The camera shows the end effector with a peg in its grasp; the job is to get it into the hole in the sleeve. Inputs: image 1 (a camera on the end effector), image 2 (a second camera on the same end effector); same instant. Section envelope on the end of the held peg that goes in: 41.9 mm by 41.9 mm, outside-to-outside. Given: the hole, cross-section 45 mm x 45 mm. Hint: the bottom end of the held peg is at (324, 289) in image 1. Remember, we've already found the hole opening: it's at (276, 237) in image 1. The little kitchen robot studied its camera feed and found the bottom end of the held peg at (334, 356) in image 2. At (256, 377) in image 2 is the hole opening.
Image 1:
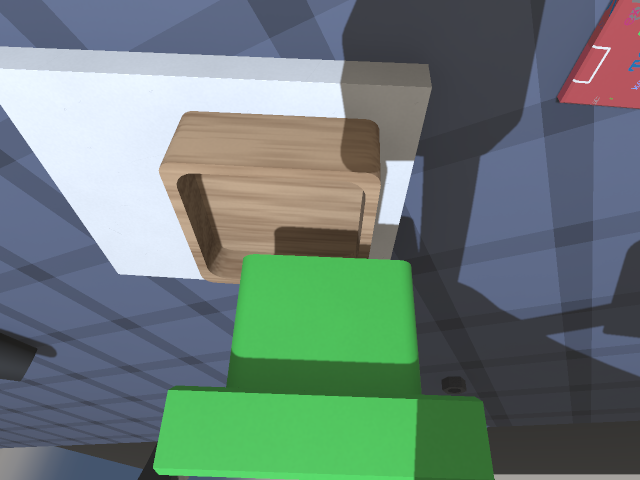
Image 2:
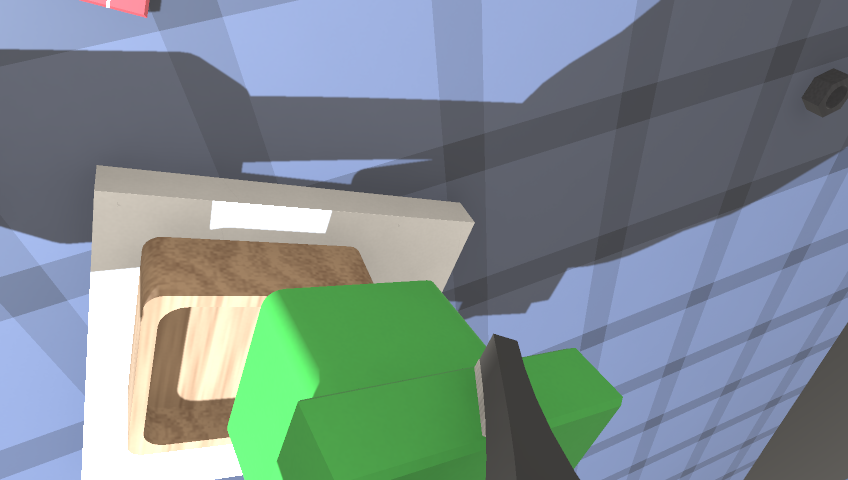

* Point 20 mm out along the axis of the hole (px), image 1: (265, 303)
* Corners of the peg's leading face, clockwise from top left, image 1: (241, 253), (414, 260), (385, 316), (257, 311)
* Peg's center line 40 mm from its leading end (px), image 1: (320, 445)
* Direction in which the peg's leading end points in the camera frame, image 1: [0.03, -0.88, 0.48]
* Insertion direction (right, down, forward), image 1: [0.07, -0.79, 0.61]
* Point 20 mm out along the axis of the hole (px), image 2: (270, 451)
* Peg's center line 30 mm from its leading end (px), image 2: (397, 467)
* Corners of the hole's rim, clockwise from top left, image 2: (160, 307), (371, 306), (324, 426), (141, 447)
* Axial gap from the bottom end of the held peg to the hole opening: 7.0 mm
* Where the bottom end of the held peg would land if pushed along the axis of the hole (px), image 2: (327, 334)
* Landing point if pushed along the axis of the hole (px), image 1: (325, 269)
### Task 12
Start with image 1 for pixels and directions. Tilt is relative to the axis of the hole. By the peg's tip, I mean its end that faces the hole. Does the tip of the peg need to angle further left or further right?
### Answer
Further right
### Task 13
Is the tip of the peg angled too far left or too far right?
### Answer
Too far left
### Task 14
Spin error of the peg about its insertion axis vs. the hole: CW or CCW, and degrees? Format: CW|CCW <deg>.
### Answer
CW 2.1
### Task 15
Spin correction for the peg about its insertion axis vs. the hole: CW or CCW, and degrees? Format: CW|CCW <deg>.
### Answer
CCW 2.1
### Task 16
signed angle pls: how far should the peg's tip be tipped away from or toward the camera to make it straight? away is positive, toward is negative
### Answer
+8.2°
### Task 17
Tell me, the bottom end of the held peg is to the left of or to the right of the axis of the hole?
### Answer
Right
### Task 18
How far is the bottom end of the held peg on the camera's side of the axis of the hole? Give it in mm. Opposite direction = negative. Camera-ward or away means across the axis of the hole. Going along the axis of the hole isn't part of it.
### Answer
-12.6
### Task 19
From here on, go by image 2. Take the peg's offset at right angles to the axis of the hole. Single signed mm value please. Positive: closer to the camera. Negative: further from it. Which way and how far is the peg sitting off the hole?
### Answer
7.5
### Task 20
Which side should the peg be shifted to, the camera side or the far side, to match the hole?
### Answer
The far side, 7.5 mm.
